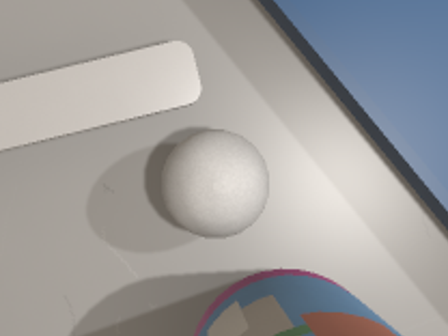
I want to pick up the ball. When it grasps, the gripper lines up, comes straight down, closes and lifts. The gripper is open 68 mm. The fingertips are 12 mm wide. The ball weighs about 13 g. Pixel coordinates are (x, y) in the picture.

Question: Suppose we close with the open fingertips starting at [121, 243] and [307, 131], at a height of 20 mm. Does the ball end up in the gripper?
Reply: Yes.
